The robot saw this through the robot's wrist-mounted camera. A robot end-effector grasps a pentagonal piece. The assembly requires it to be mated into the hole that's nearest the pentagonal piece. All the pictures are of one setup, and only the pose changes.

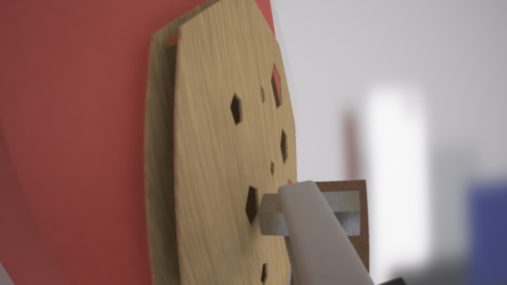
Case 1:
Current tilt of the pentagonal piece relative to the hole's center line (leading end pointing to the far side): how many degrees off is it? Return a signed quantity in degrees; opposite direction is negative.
+1.8

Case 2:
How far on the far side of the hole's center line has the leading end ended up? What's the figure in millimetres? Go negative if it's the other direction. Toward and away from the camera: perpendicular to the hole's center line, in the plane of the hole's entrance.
+3.6

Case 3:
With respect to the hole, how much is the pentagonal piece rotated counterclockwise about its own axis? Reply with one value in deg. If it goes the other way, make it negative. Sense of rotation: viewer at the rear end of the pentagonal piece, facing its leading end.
-21.0

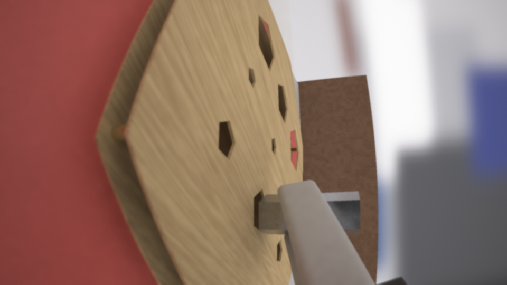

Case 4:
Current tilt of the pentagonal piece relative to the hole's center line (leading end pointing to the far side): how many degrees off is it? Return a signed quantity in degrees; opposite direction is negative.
0.0

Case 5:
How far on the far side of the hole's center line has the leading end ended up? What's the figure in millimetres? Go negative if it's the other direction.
+3.1

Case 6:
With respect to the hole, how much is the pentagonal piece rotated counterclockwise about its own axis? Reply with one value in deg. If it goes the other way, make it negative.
-0.5

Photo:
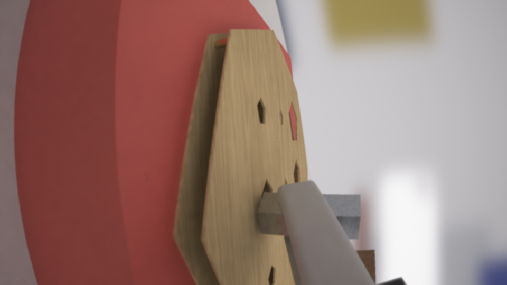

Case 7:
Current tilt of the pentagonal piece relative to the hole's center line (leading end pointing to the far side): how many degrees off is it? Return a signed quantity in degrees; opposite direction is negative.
-0.9

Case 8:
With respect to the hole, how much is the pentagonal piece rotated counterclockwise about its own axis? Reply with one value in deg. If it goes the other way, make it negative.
+1.1
